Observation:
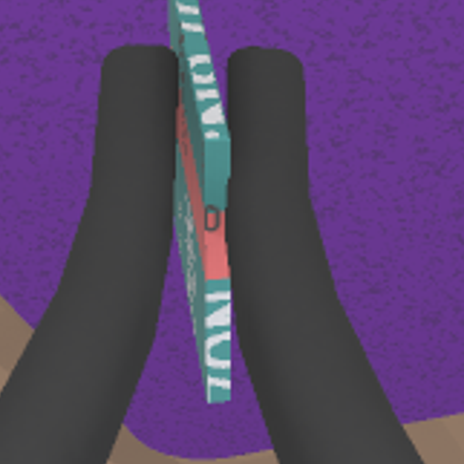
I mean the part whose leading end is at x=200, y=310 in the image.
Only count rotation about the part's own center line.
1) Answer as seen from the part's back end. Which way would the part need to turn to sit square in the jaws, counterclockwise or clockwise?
clockwise
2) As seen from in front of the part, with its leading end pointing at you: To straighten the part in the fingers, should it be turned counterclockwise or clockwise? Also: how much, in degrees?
counterclockwise, 8.7°
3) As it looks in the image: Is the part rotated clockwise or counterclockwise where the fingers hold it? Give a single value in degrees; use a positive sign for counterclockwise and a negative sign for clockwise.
8.7
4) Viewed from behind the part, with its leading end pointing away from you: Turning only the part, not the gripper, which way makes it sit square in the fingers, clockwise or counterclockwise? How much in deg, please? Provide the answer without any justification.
clockwise, 8.7°
